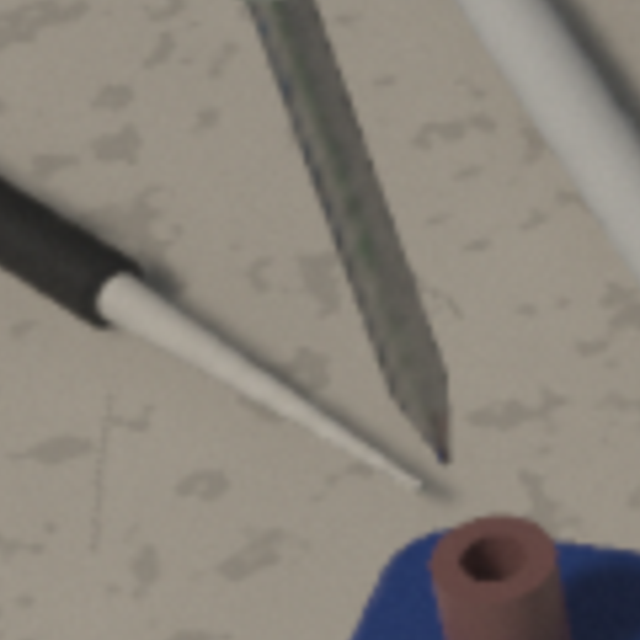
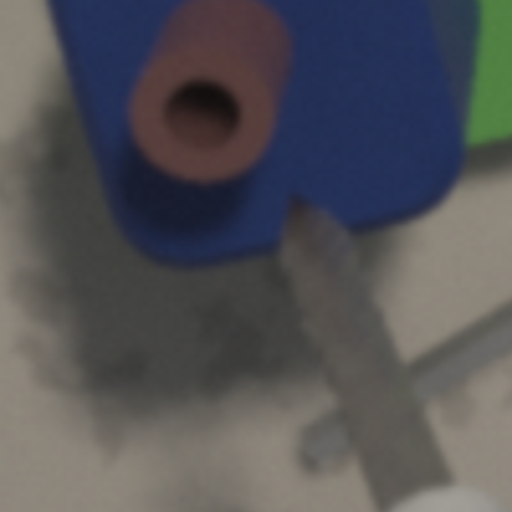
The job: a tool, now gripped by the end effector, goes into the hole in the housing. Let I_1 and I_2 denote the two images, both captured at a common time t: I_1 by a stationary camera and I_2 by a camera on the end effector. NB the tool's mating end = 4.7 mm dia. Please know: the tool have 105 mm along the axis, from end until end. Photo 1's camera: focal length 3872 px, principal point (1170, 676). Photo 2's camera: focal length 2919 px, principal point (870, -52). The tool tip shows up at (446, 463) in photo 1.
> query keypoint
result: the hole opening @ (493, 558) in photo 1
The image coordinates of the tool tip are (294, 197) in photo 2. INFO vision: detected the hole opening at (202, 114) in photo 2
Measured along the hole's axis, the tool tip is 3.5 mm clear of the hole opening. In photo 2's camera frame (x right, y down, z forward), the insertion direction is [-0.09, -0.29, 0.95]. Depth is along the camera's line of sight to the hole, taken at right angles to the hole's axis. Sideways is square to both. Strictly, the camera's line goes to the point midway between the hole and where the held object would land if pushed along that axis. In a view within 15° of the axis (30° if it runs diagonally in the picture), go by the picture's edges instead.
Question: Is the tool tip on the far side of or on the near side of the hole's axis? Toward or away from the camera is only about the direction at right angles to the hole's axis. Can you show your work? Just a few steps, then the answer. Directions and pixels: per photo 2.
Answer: Photo 2: tip at (294, 197), hole at (202, 114)
Photo 1: tip at (446, 463), hole at (493, 558)
Let g be the gap along the axis, d the offset away from photo 2's camera, and s the offset to the right in photo 2
s ≈ 7.6 mm
In photo 2 it looks 3.2 mm out along the axis: 0.36 g + 0.93 d - 0.05 s = 3.2
In photo 1 it looks 7.8 mm out along the axis: 0.72 g + 0.38 d + 0.58 s = 7.8
Solving: g = 3.4 mm, d = 2.5 mm
Answer: Far side
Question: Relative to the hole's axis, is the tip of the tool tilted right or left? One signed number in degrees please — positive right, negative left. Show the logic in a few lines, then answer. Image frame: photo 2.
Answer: Tip at (294, 197)
30 mm back along its center line: (392, 439)
If it were straight, that would be at (242, 389)
The difference has a component of 159.5 px right
At about 17.25 px/mm, that's 159.5 / 17.25 = 9.2 mm
Its rear end leans asin(9.2 / 30) = 18° that way, so its tip points left
Answer: -18
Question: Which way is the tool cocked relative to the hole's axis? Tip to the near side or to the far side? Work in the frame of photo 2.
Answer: Near side
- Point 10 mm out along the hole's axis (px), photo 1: (475, 463)
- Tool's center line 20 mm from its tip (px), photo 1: (364, 234)
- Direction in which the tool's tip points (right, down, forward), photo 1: [0.21, 0.83, 0.52]
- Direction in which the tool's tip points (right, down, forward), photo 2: [-0.36, -0.40, 0.84]
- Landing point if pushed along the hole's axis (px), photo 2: (299, 179)
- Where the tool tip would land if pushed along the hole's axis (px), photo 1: (453, 496)
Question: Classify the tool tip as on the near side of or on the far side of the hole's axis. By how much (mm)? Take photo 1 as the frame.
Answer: 7.7 mm to the far side
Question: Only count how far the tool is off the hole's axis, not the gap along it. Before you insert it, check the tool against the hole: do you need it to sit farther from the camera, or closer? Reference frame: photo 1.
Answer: Closer
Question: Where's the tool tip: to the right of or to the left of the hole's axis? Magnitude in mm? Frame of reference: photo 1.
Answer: 2.1 mm left
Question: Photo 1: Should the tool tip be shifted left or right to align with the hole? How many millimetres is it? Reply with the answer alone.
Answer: 2.1 mm right
